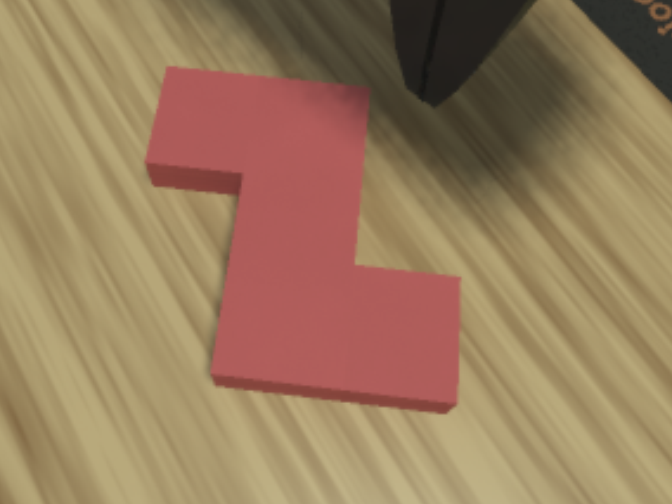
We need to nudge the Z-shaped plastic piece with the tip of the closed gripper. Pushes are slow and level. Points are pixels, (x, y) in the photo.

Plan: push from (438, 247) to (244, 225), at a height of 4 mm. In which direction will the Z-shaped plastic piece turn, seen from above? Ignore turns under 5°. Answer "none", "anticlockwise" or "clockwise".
none
